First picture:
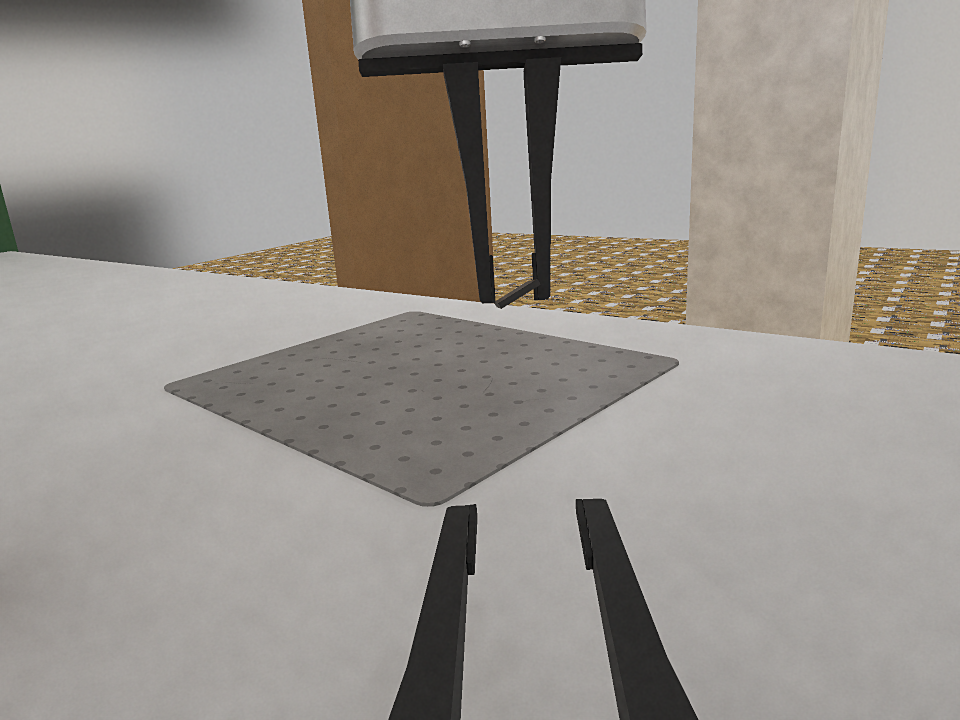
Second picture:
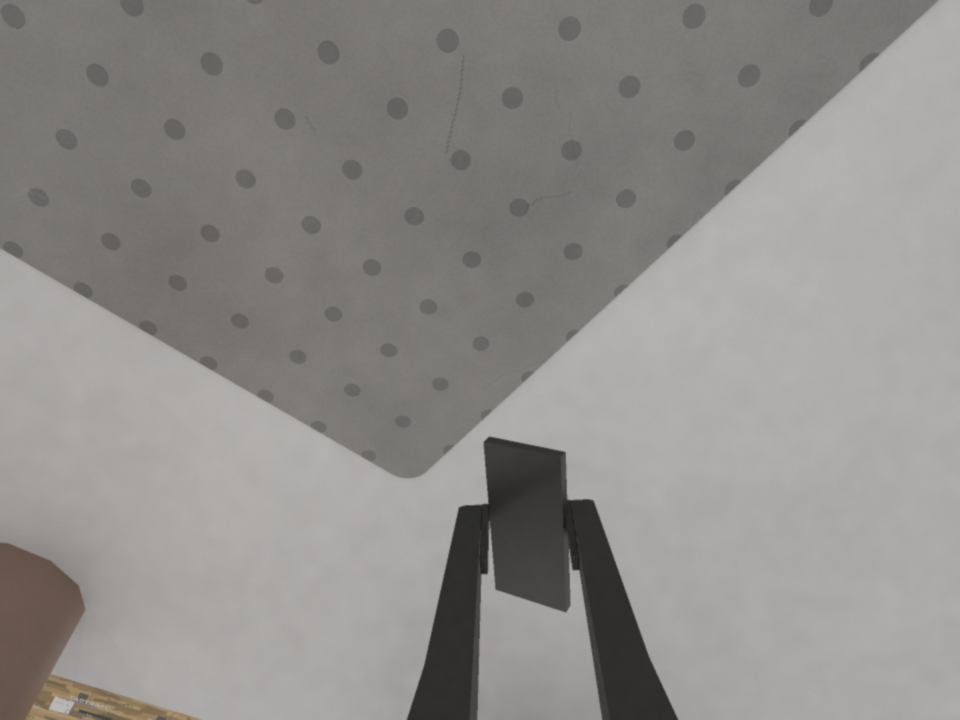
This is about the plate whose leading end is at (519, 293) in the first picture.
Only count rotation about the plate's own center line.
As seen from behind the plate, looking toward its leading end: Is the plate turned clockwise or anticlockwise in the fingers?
Clockwise
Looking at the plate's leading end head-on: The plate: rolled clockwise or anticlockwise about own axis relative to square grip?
Anticlockwise
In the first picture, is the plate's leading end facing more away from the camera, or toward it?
Toward
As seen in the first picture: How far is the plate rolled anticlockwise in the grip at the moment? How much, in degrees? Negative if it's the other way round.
+28.0
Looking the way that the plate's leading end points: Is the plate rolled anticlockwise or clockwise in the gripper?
Clockwise
